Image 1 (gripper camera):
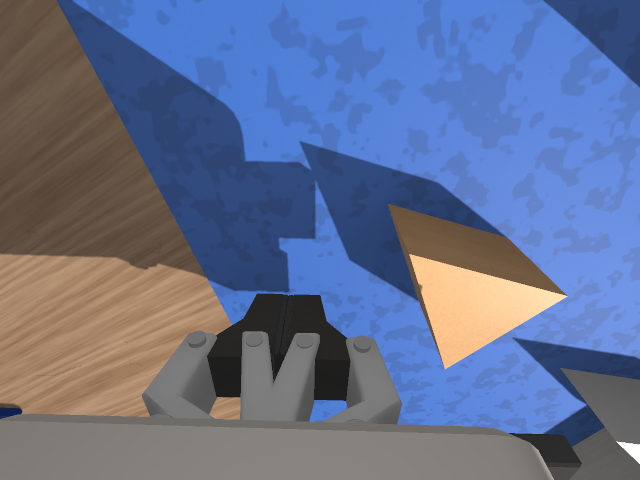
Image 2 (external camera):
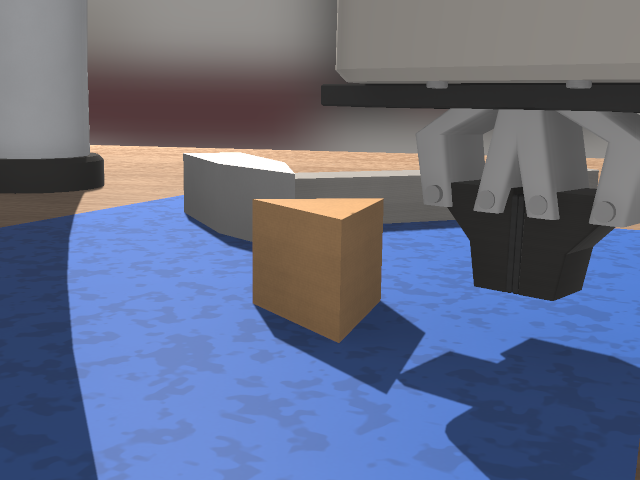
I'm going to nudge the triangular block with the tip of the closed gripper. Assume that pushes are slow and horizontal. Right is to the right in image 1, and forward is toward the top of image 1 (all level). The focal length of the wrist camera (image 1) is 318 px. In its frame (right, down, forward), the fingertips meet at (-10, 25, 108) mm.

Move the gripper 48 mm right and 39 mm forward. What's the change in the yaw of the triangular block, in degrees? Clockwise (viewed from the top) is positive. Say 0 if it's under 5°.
32
